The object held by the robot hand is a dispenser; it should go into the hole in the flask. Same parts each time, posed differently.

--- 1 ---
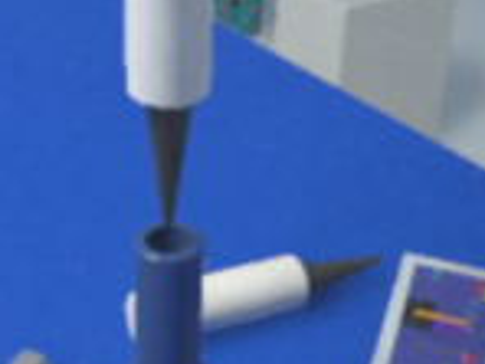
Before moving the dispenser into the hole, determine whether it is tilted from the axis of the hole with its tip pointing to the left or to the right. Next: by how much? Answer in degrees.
right, 1 deg
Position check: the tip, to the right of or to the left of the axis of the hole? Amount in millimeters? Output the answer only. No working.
left, 0.5 mm
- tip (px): (168,223)
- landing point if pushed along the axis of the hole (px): (167,246)

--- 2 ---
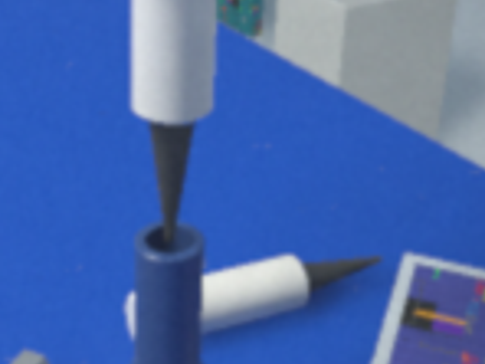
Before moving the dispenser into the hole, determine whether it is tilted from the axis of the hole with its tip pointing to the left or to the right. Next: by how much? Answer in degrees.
0 deg
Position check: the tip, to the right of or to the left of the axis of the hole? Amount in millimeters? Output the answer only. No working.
0.0 mm
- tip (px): (169,238)
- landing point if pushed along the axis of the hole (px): (169,239)

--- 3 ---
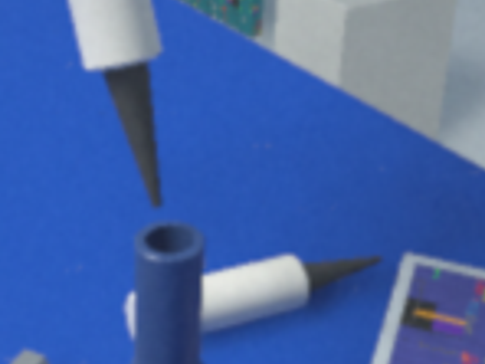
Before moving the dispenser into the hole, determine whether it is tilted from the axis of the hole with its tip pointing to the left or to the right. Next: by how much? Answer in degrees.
right, 14 deg
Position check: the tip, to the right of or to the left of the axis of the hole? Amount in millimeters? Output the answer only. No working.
left, 3.1 mm
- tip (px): (157,206)
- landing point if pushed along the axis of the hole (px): (157,240)

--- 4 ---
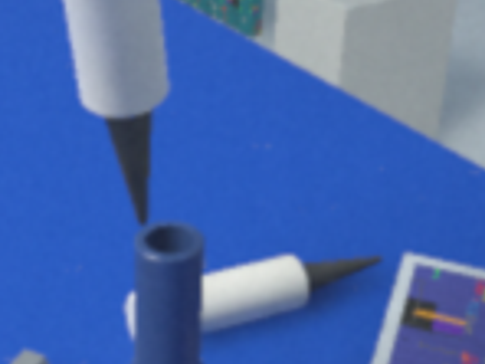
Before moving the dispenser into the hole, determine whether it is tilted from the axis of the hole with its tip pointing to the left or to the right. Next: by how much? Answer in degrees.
right, 6 deg
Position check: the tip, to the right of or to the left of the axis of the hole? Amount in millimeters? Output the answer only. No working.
left, 6.4 mm
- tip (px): (143,222)
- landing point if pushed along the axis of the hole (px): (142,261)

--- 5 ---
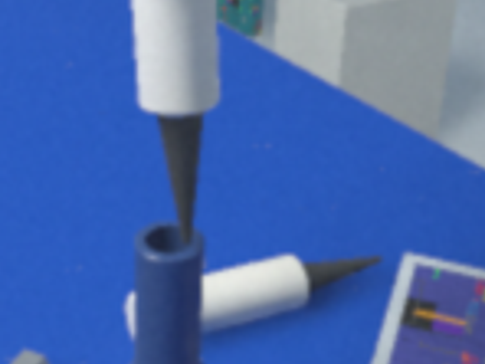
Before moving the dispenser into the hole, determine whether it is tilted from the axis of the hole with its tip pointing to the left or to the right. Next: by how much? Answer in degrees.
right, 4 deg
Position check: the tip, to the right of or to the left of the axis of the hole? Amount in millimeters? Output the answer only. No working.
right, 4.3 mm
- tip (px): (187,242)
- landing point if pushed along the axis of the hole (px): (187,245)

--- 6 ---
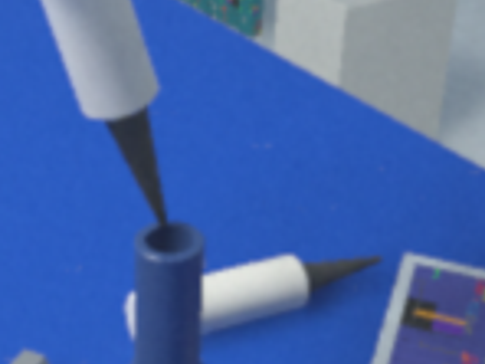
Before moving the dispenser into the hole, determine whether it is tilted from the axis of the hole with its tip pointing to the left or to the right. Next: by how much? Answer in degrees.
right, 17 deg
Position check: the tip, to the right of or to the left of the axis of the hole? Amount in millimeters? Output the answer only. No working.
left, 1.6 mm
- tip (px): (163,223)
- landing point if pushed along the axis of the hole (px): (163,226)

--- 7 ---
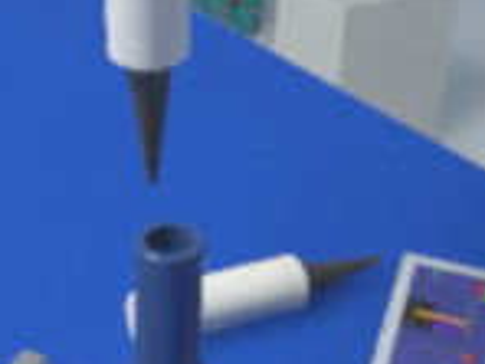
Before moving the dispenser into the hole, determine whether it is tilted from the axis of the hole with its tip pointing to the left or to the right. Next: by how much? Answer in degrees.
right, 2 deg
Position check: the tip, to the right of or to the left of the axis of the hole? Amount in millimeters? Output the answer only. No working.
left, 4.5 mm
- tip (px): (152,182)
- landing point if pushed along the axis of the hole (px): (152,218)
